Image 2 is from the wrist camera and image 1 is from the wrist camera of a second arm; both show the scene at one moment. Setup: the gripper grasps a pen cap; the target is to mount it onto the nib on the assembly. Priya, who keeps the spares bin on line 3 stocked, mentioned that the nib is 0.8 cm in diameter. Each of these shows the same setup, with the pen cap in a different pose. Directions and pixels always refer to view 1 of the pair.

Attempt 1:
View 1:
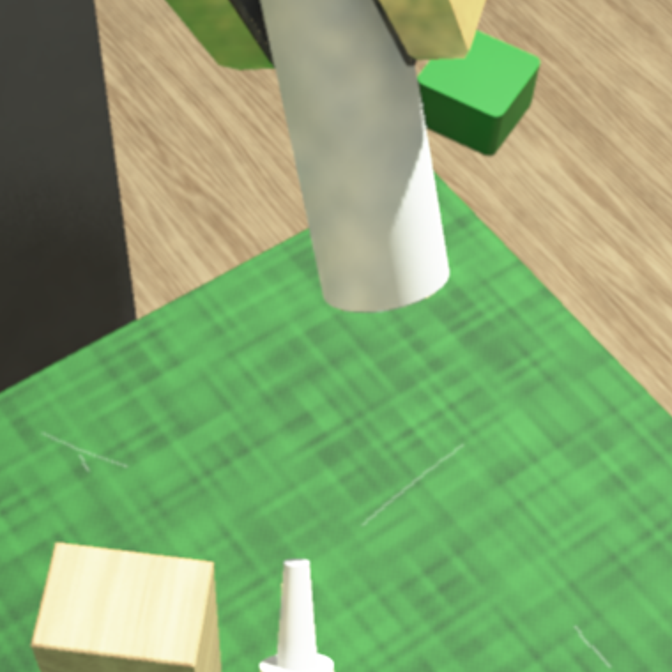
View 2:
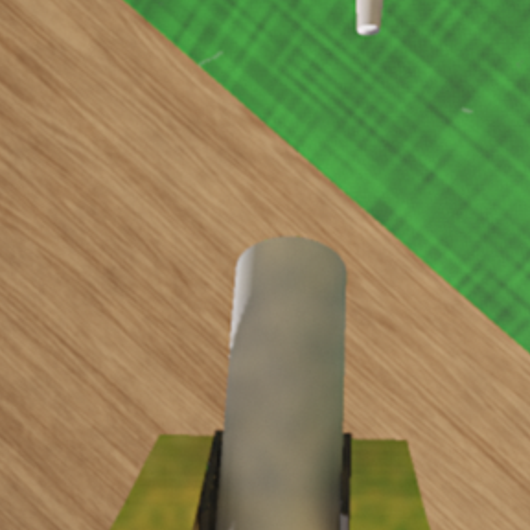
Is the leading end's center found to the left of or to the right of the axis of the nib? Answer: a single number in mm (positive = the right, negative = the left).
+8.4
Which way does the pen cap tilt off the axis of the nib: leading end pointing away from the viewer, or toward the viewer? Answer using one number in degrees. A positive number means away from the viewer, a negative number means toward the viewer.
+19
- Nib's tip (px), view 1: (296, 562)
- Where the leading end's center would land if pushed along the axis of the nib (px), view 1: (382, 563)
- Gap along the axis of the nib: 26.9 mm

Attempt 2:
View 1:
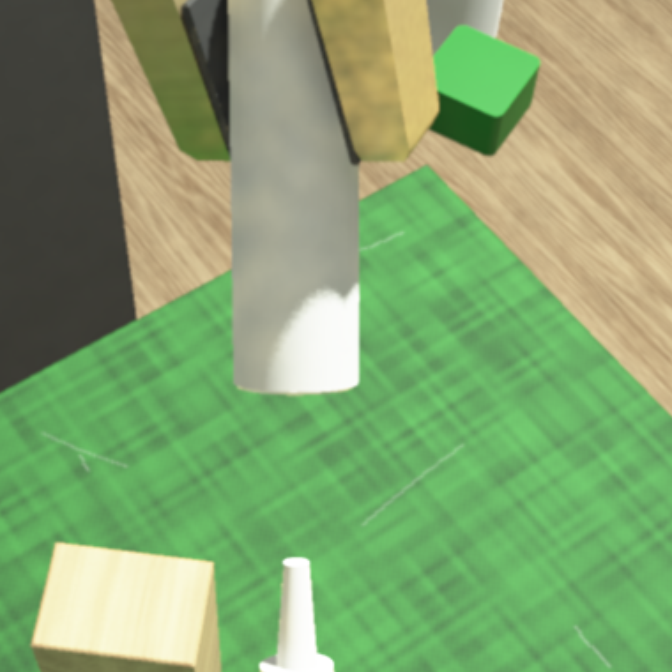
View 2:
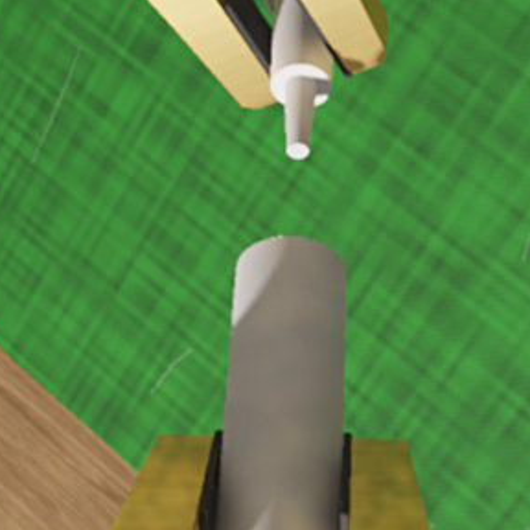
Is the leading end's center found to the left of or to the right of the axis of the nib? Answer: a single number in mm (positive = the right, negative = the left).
0.0
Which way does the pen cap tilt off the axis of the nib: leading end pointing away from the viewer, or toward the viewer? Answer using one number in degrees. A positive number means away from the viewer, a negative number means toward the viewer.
0
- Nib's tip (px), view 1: (296, 562)
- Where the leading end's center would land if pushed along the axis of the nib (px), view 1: (296, 562)
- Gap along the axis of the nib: 17.5 mm

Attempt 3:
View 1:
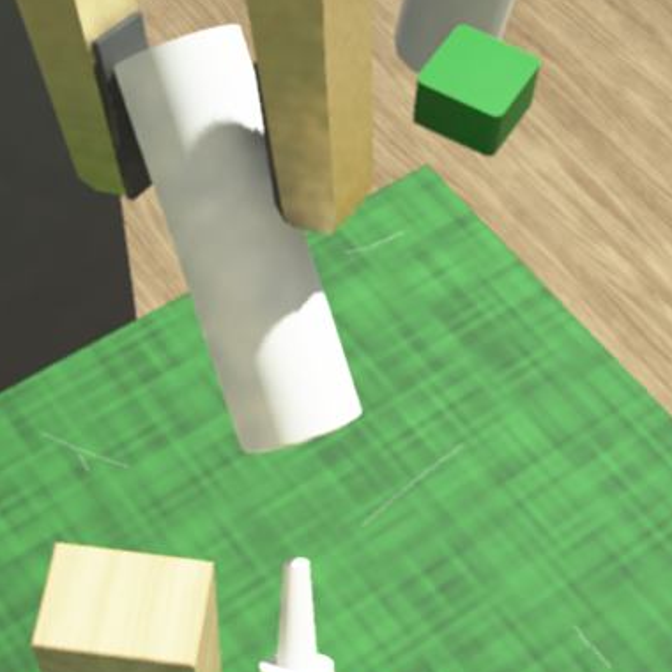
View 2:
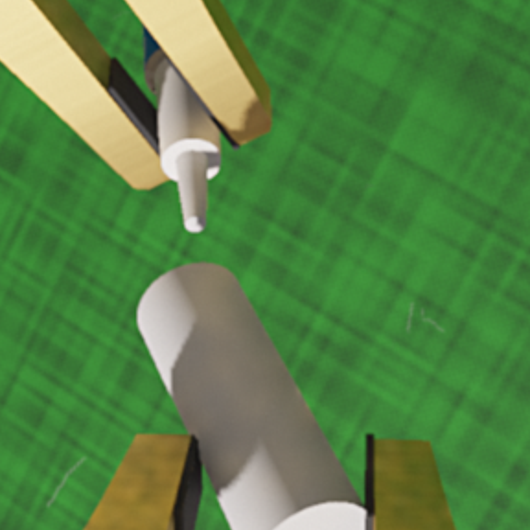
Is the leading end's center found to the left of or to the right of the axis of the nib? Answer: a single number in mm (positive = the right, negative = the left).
+0.6
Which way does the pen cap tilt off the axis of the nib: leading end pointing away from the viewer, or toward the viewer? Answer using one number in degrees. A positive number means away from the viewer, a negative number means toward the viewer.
-2
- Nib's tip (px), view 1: (296, 562)
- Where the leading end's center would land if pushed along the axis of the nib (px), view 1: (302, 566)
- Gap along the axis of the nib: 13.2 mm

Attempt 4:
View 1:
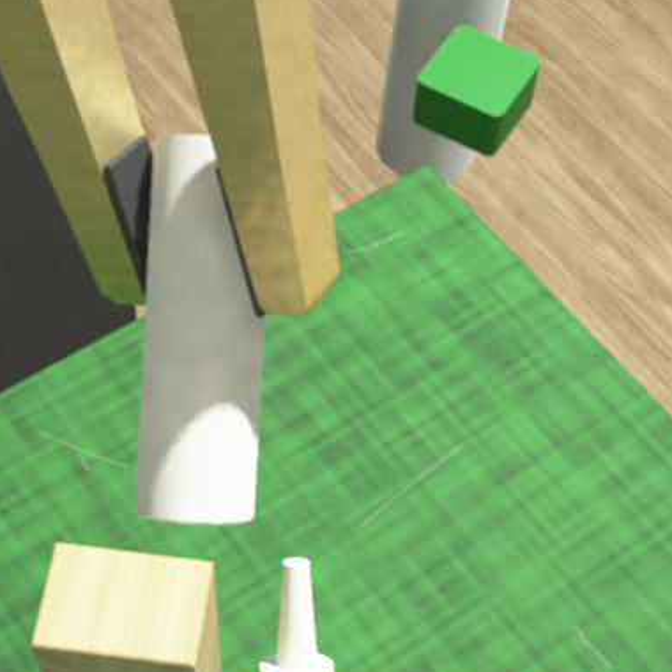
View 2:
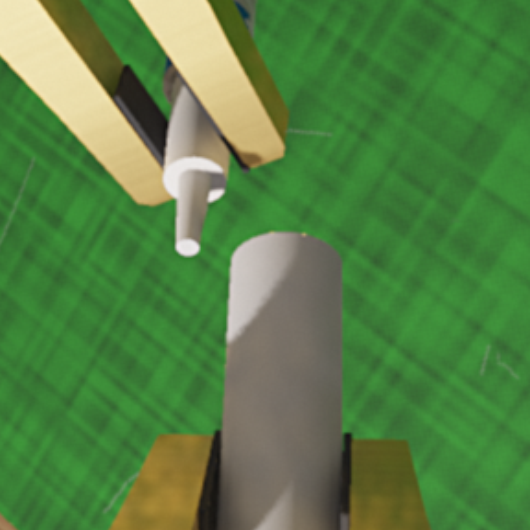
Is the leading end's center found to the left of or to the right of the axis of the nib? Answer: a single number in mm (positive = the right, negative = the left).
-10.0
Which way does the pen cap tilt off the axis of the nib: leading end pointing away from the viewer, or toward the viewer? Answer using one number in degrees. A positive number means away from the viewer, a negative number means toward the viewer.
-7
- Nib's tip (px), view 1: (296, 562)
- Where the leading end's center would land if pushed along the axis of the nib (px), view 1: (194, 550)
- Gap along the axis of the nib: 3.5 mm

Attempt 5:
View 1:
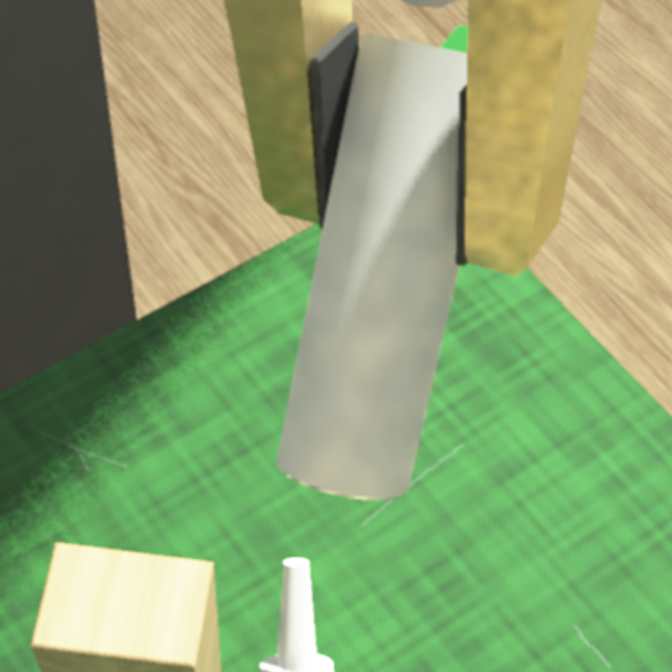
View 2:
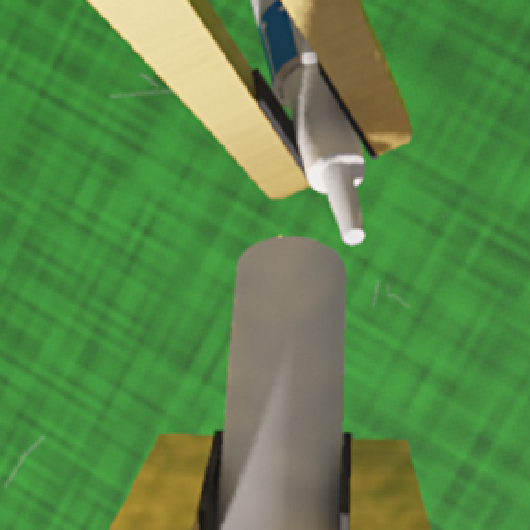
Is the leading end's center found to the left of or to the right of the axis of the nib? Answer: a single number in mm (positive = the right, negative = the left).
+4.2
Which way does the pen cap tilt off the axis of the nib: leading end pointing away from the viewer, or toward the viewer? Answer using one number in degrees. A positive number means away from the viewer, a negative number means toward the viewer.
+4
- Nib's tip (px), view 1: (296, 562)
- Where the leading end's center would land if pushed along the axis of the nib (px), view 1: (341, 600)
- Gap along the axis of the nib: 11.2 mm

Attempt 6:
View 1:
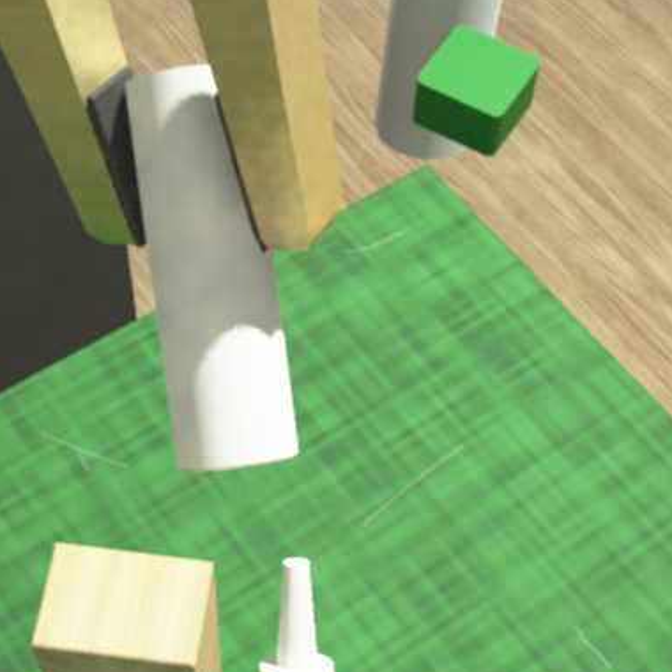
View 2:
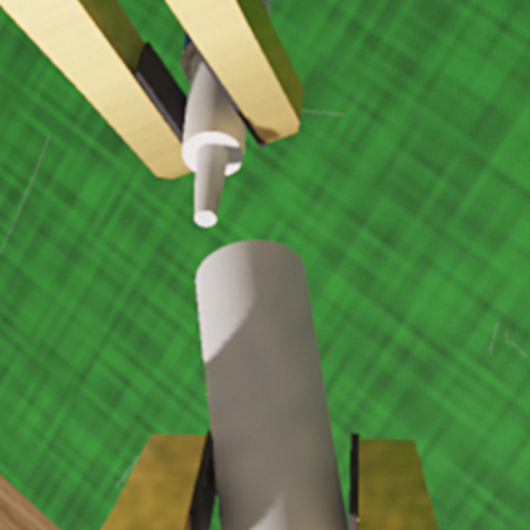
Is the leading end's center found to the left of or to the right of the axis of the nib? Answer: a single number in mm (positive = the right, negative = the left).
-5.6
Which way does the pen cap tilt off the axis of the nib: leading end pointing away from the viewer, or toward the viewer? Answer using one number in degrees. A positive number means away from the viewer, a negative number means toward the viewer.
-6
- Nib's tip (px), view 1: (296, 562)
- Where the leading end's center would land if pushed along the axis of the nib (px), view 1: (239, 557)
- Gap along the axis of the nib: 9.6 mm
